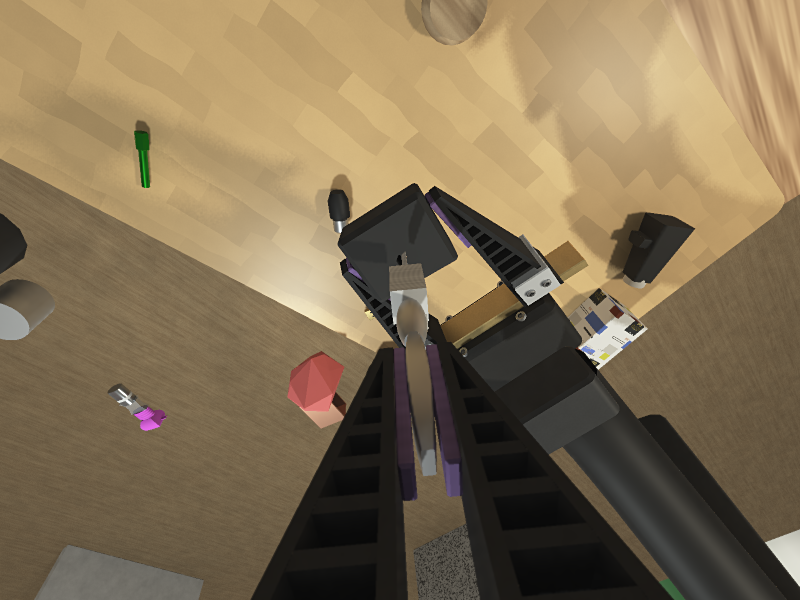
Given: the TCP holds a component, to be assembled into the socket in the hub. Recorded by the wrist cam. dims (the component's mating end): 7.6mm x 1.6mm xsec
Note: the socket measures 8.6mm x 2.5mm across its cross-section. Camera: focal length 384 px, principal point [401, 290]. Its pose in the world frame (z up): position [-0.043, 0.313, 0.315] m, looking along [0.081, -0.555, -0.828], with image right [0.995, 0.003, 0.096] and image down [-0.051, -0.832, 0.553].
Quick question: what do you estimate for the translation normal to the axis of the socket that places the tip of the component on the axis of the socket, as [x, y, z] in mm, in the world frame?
[-0.2, -3.7, 0.5]
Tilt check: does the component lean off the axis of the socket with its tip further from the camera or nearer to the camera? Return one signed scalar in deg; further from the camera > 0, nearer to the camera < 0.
0.0
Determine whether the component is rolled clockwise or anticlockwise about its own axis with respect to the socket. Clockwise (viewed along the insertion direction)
clockwise
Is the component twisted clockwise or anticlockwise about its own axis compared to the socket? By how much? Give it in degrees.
clockwise, 26.6°
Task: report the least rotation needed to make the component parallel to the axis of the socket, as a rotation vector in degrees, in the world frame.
[0, 0, 0]
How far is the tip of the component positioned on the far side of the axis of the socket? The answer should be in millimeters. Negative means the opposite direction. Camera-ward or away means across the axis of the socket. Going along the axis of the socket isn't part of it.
-4
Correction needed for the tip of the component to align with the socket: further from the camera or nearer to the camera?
further
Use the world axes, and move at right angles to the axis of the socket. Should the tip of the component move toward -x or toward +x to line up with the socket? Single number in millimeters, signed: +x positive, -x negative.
0
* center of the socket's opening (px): [403, 265]
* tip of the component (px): [404, 261]
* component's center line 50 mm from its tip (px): [413, 339]
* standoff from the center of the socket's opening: 5 mm
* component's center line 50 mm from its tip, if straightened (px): [413, 339]
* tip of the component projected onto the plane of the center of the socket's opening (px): [403, 256]
